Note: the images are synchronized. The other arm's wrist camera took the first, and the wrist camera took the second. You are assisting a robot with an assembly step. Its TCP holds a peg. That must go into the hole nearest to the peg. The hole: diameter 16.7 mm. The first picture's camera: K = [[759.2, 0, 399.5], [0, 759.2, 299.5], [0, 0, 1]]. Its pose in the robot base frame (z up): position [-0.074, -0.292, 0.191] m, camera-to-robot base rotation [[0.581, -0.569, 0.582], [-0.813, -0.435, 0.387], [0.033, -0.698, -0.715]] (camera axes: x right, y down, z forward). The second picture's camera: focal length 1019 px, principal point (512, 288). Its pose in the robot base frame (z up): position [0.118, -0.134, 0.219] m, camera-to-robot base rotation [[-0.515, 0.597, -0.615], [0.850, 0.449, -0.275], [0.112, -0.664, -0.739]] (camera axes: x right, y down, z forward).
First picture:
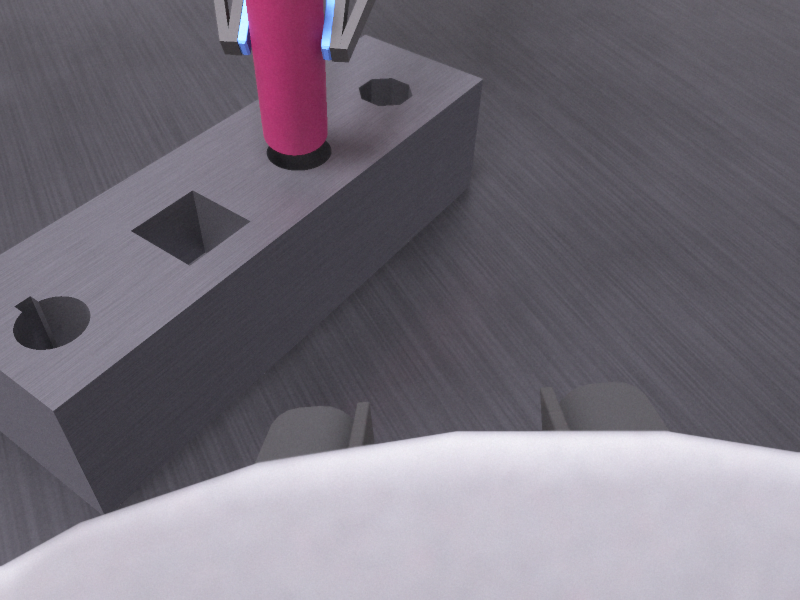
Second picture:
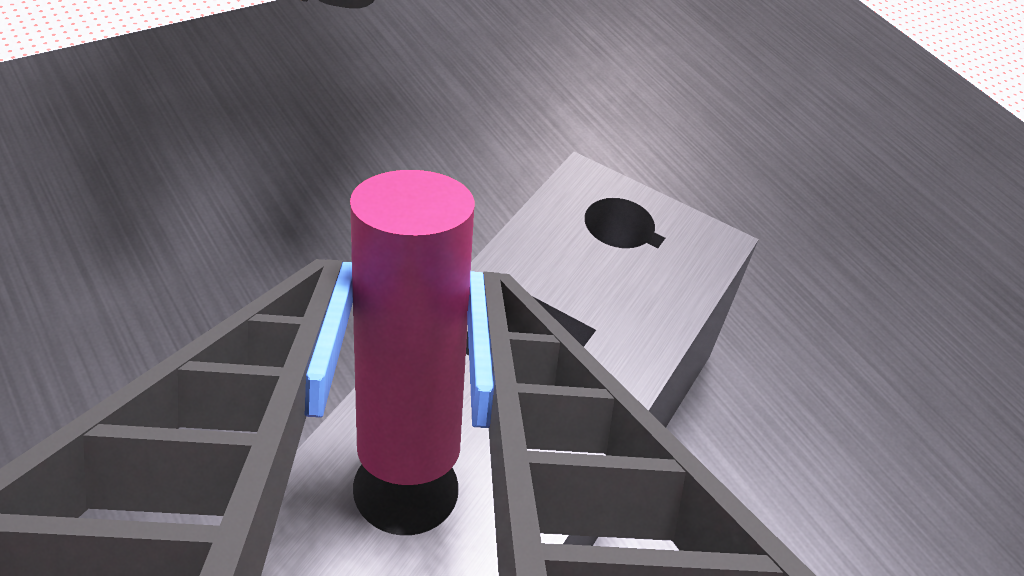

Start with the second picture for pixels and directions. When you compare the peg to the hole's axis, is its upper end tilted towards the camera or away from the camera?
Away
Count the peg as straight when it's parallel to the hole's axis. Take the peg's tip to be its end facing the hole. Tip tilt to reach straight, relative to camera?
12° away from the camera.
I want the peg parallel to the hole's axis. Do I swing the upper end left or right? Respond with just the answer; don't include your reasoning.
Right
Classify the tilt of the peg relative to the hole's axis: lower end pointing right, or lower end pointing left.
Right
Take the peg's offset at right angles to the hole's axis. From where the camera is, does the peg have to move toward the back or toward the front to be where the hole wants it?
front
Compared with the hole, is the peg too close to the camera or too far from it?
Too far
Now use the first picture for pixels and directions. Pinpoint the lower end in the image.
(295, 131)
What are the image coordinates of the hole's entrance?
(299, 151)
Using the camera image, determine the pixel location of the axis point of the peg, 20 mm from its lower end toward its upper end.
(290, 67)
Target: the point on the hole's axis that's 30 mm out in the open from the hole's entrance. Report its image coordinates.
(291, 41)
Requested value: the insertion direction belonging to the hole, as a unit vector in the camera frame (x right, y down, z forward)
[-0.03, 0.70, 0.72]
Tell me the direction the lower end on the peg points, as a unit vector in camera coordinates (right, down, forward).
[-0.06, 0.54, 0.84]
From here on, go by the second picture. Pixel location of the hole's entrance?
(406, 487)
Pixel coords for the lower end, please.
(408, 446)
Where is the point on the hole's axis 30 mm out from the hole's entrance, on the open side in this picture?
(413, 373)
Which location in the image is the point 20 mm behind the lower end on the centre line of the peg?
(410, 346)
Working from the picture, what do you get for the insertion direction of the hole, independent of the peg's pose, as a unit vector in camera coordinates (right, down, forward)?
[-0.11, 0.66, 0.74]
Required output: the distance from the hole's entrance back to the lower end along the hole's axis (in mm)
7.7
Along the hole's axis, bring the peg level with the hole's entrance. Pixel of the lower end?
(407, 472)
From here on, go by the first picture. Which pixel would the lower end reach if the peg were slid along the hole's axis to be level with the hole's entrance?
(297, 157)
